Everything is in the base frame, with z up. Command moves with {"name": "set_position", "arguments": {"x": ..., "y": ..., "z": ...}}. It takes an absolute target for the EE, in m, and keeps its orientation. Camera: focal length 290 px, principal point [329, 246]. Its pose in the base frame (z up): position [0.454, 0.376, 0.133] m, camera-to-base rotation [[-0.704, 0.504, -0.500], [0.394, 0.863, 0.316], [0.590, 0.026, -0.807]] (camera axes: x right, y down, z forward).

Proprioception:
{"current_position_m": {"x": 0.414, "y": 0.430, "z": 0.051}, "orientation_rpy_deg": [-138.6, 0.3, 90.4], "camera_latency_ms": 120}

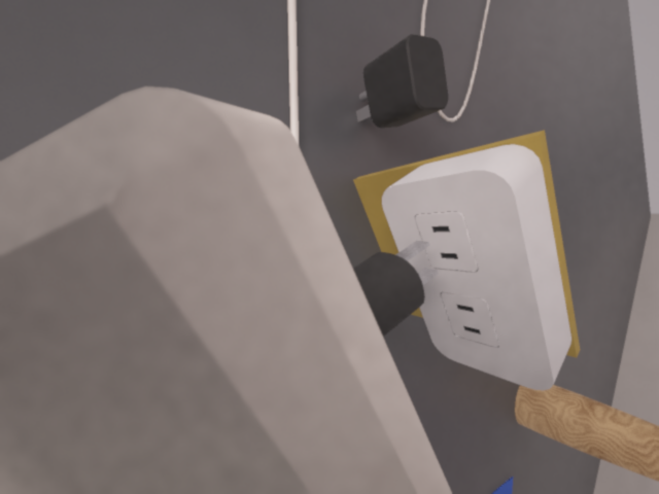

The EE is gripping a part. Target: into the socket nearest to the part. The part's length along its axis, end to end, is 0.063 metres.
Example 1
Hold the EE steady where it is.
{"name": "set_position", "arguments": {"x": 0.414, "y": 0.430, "z": 0.051}}
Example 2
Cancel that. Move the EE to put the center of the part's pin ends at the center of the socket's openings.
{"name": "set_position", "arguments": {"x": 0.404, "y": 0.430, "z": 0.053}}
